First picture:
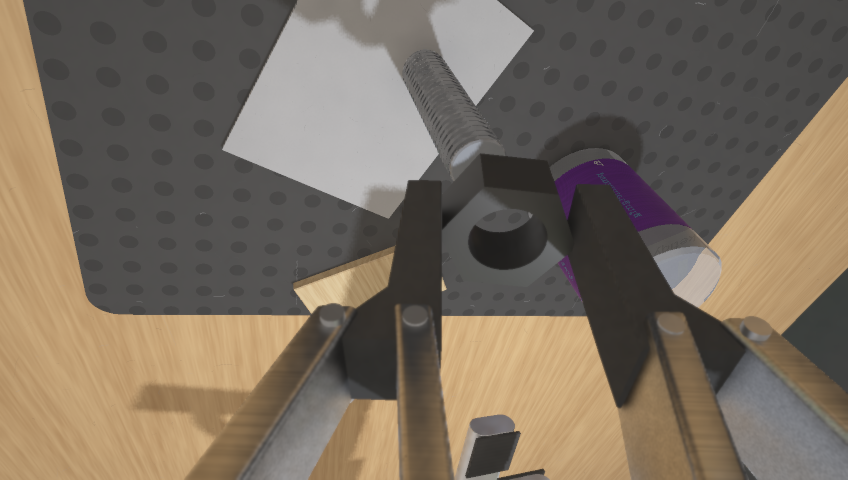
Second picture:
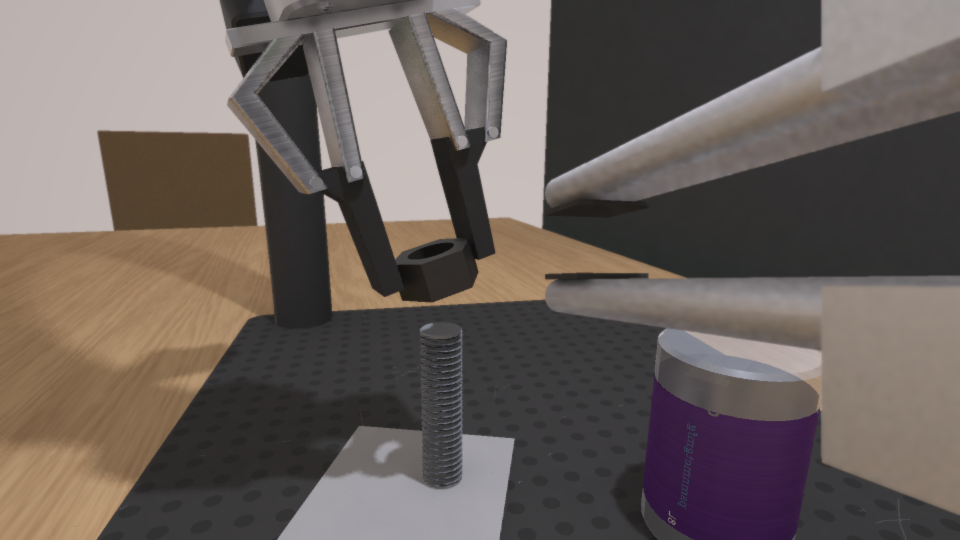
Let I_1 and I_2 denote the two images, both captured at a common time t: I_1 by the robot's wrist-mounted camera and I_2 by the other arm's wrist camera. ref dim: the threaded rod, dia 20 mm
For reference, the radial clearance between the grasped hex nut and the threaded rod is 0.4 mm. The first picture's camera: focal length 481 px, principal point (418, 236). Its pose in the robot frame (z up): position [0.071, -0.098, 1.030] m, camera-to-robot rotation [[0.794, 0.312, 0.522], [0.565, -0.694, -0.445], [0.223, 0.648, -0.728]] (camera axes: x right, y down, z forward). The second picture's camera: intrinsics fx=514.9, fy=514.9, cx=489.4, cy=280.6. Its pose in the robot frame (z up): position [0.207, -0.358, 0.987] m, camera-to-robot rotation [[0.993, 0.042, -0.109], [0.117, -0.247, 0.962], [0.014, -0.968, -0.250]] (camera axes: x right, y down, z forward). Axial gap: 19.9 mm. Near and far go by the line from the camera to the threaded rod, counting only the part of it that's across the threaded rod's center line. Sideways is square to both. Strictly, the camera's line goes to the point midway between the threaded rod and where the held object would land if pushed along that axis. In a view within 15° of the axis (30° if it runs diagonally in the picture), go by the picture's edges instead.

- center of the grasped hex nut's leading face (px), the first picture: (501, 204)
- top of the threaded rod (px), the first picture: (479, 166)
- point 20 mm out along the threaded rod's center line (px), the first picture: (500, 203)
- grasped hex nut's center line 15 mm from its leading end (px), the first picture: (506, 236)
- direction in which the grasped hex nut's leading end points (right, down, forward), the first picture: [0.04, -0.63, 0.78]
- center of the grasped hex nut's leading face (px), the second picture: (441, 286)
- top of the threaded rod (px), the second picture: (441, 328)
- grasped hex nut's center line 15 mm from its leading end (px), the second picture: (432, 255)
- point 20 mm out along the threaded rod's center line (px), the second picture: (440, 286)
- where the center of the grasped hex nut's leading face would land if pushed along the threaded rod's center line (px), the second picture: (441, 328)
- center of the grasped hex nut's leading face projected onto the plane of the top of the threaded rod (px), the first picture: (479, 167)
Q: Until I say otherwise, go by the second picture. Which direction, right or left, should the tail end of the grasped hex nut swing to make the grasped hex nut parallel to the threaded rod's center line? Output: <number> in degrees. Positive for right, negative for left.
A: 15
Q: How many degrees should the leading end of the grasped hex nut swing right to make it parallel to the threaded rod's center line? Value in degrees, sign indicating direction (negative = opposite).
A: -15
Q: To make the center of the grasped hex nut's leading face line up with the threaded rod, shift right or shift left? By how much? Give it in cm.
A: left, 0.03 cm
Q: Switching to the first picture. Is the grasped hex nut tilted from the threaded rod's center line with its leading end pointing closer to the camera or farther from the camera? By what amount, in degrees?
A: farther, 10°
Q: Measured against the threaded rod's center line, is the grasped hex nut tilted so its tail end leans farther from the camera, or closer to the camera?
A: closer
